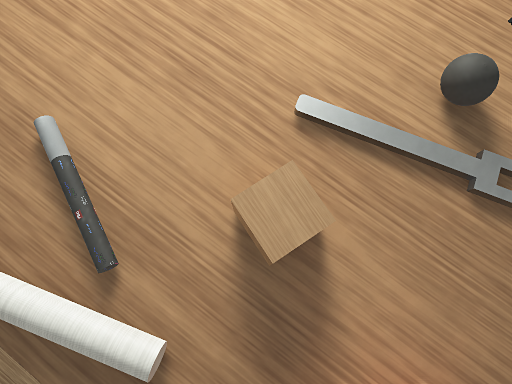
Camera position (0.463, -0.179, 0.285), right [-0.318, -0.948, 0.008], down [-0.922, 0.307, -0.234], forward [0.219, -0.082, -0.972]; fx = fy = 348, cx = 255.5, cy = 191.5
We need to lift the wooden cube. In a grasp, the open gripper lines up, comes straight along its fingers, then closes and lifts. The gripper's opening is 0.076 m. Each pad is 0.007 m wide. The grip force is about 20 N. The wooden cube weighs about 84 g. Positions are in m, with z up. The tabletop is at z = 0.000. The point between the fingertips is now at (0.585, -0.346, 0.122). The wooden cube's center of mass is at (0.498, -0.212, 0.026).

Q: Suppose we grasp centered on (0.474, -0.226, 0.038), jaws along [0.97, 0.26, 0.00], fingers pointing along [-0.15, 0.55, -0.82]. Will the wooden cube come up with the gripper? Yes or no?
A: No
